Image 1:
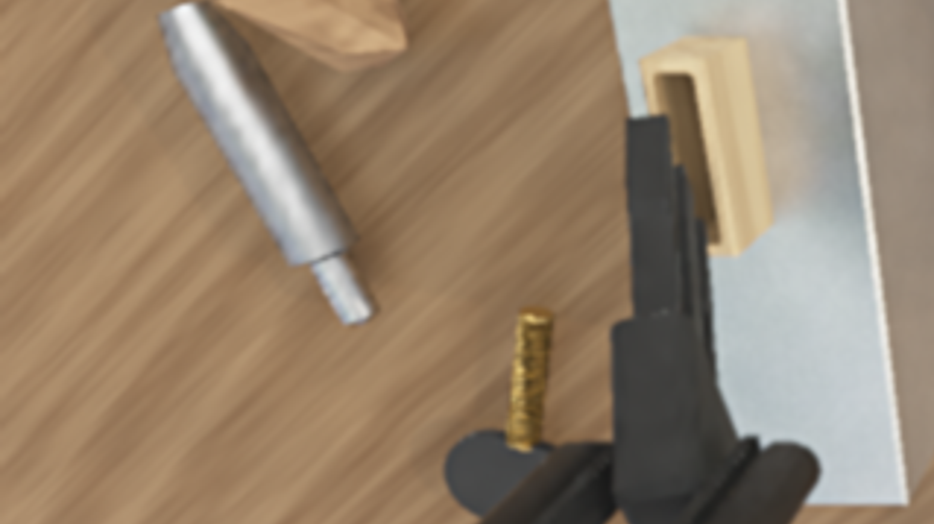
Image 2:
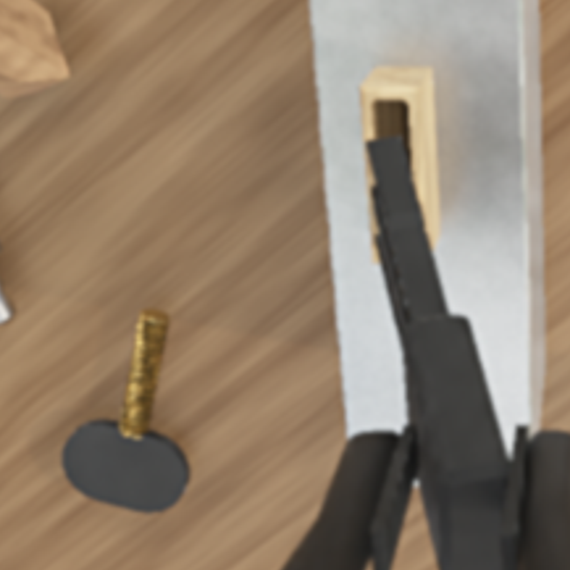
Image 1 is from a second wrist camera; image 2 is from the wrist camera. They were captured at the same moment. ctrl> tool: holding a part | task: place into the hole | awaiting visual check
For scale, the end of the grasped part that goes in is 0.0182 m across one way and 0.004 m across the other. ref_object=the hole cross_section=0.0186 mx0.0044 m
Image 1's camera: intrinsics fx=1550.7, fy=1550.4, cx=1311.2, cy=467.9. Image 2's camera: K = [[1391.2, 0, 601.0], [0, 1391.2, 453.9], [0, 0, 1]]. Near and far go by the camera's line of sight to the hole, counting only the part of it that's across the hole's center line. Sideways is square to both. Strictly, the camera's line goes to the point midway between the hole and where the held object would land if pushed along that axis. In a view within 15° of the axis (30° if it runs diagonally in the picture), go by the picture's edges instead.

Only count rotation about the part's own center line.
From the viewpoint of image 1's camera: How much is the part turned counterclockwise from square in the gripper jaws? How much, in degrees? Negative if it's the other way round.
-4
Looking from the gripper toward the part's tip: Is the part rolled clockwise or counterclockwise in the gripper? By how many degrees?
4 degrees clockwise
